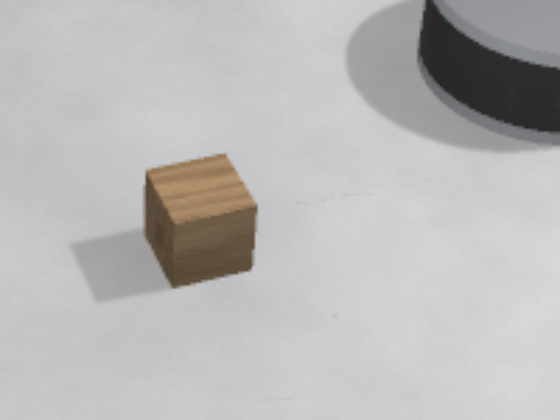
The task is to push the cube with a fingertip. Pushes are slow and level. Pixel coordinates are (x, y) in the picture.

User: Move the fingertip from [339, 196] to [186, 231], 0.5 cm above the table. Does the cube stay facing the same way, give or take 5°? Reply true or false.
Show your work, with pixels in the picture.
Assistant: In the picture, it goes mostly left.
The center of mass is at [199, 220]. Projected to the push's height, it's at [198, 240].
The push's line passes above the center of mass.
Pushing left, above the center of mass, turns it counterclockwise.
Answer: false
